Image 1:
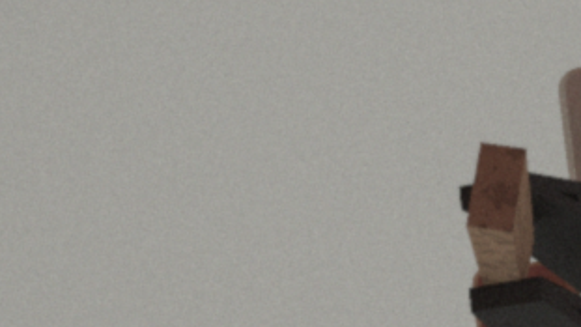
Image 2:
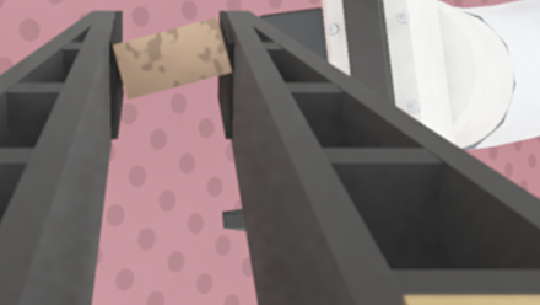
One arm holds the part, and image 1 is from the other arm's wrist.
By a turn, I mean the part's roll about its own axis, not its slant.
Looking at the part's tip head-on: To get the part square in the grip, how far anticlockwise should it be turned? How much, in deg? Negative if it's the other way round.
15
